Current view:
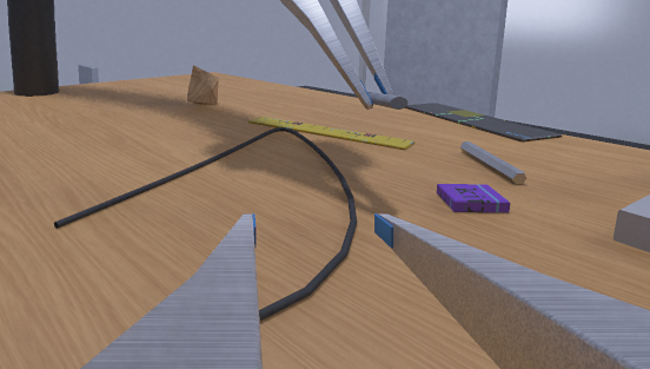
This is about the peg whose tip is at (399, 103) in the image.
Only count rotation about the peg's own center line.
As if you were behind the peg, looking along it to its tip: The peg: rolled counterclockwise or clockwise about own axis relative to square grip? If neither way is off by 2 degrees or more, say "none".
counterclockwise
